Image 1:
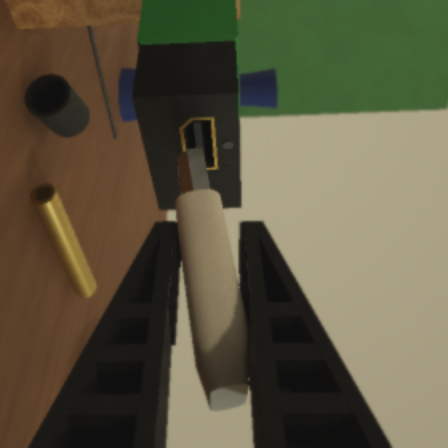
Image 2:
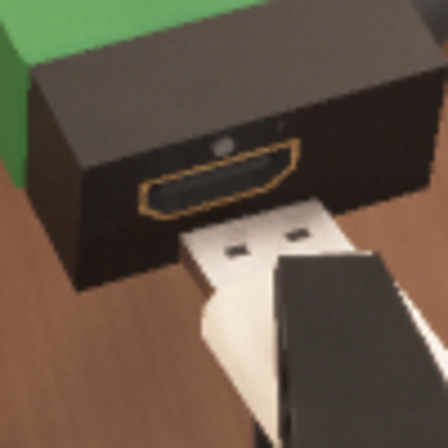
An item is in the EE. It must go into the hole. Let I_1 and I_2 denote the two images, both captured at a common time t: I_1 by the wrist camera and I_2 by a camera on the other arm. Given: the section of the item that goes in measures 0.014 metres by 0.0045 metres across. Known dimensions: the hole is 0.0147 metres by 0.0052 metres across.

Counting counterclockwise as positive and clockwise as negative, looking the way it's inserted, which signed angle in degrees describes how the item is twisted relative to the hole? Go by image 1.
-3°

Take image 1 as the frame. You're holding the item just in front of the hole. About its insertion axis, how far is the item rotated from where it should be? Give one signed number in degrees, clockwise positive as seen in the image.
+3°

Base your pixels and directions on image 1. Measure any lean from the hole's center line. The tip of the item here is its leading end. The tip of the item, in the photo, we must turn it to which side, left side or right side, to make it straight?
right

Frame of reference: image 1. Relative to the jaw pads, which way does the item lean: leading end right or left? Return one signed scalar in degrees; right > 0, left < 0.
-10

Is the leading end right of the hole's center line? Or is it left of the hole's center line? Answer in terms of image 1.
Left
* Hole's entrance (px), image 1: (199, 145)
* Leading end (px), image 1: (190, 171)
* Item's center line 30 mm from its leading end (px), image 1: (220, 351)
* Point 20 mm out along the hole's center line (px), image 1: (197, 247)
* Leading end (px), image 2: (246, 233)
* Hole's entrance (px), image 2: (218, 182)
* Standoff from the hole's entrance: 5.3 mm
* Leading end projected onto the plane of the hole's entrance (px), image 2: (223, 192)
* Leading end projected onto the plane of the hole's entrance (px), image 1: (190, 147)

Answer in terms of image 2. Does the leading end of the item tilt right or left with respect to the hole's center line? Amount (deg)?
Left, 4 degrees

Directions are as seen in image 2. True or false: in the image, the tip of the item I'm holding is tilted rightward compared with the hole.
False

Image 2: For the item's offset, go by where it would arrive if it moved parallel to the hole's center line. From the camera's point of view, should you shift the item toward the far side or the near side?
The near side

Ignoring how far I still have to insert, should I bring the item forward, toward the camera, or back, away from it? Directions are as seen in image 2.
I should bring it forward.
